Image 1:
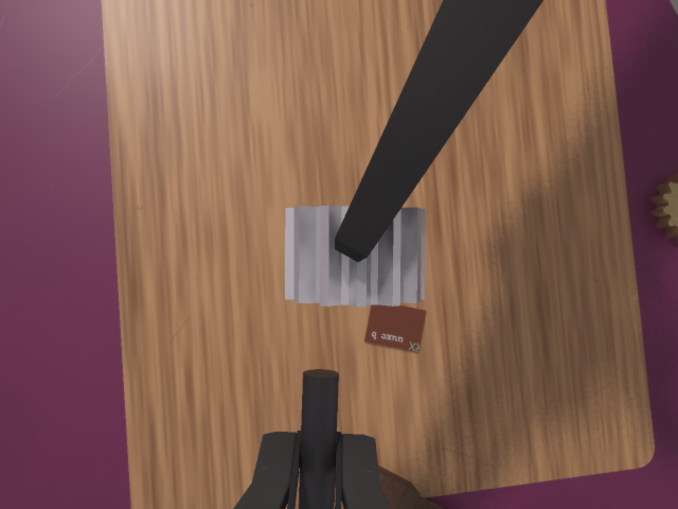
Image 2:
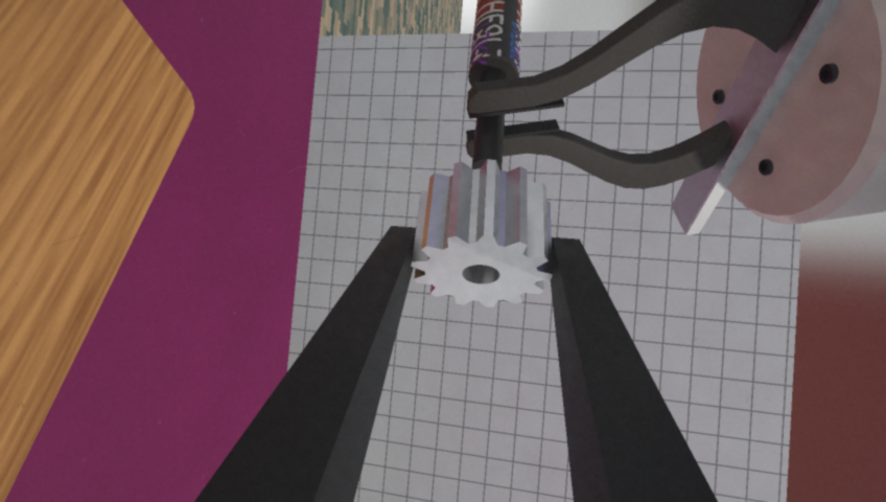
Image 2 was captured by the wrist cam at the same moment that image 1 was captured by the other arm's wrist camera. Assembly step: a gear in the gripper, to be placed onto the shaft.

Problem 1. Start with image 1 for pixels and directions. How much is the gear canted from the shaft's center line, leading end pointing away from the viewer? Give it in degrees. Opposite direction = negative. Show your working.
If it were straight, the gear would be seen about 85° from end-on
It's seen about 83° from end-on
Its rear end leans 85 - 83 = 2° toward the viewer, so its leading end points away from the viewer
So: 2

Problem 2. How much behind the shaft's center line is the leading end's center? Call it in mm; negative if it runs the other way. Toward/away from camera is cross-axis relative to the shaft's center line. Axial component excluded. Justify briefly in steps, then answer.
Image 1: leading end at (354, 297), shaft at (320, 373)
Image 2: leading end at (484, 203), shaft at (486, 170)
Let g be the gap along the axis, d the offset away from image 1's camera, and s the offset to the right in image 1
s ≈ 6.7 mm
In image 1 it looks 16.5 mm out along the axis: 0.97 g + 0.23 d - 0.01 s = 16.5
In image 2 it looks 0.1 mm across the axis (right is positive): -1.0 d = 0.1
Solving: g = 17.1 mm, d = -0.1 mm
So: -0.1
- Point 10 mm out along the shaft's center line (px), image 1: (322, 328)
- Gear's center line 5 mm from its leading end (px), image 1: (354, 275)
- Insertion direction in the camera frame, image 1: [-0.04, 1.00, 0.02]
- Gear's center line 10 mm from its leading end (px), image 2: (482, 238)
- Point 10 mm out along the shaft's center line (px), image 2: (484, 199)
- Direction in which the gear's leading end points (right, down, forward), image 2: [0.09, -0.84, 0.54]
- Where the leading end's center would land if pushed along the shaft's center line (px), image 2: (488, 151)
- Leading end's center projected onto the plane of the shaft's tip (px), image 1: (351, 374)

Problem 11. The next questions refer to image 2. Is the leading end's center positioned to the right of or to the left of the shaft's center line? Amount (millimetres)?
Right, 0.1 mm

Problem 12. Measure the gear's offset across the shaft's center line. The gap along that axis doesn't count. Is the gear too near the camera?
Yes

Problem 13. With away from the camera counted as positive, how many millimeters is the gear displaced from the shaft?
-6.7 mm
